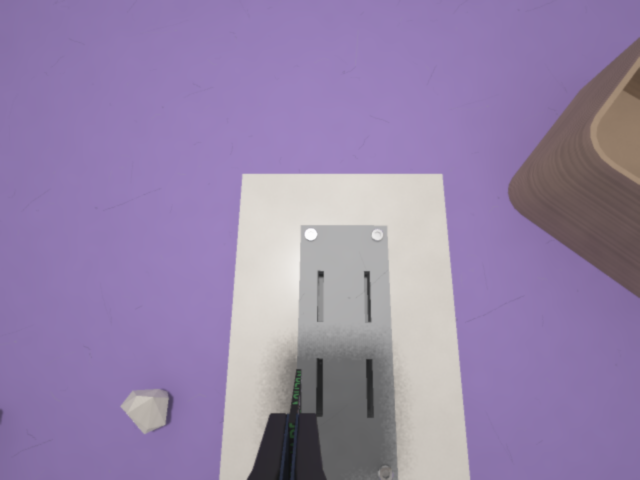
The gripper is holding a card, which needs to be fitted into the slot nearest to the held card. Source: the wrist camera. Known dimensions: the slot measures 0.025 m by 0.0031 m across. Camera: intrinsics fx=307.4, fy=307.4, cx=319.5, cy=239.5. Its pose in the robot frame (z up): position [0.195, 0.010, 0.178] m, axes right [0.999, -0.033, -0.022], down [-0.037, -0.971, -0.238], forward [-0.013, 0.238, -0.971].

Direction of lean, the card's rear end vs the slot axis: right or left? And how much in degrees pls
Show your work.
Leading end at (299, 396)
30 mm back along its center line: (292, 454)
If it were straight, that would be at (290, 421)
The difference has a component of 2.0 px right
At about 3.22 px/mm, that's 2.0 / 3.22 = 0.6 mm
Its rear end leans asin(0.6 / 30) = 1° that way, so its leading end points left
=> Right, 1 degree
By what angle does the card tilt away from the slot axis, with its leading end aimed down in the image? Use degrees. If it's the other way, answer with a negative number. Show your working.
Leading end at (299, 396)
30 mm back along its center line: (292, 454)
If it were straight, that would be at (290, 421)
The difference has a component of 35.1 px down in the image
At about 3.63 px/mm, that's 35.1 / 3.63 = 9.7 mm
Its rear end leans asin(9.7 / 30) = 19° that way, so its leading end points up in the image
=> -19
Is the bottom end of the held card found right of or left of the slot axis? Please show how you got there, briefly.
Leading end at (299, 396), slot at (319, 387)
Gap along the axis ≈ 17.7 mm
Pushed straight in, it lands at (302, 387)
Its miss has a component of 17.2 px left
Scale that way ≈ 2.16 px/mm
Offset = 17.2 / 2.16 = 8.0 mm
=> Left
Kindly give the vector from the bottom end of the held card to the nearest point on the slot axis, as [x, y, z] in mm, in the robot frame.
[7.9, -0.2, 0.0]
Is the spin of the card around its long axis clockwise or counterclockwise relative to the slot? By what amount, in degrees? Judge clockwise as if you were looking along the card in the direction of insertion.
0 degrees
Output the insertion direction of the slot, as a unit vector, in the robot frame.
[0.00, 0.00, -1.00]
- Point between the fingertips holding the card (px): (293, 438)
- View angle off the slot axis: 12 degrees
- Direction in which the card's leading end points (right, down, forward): [0.00, -0.09, 1.00]
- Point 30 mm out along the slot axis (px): (317, 405)
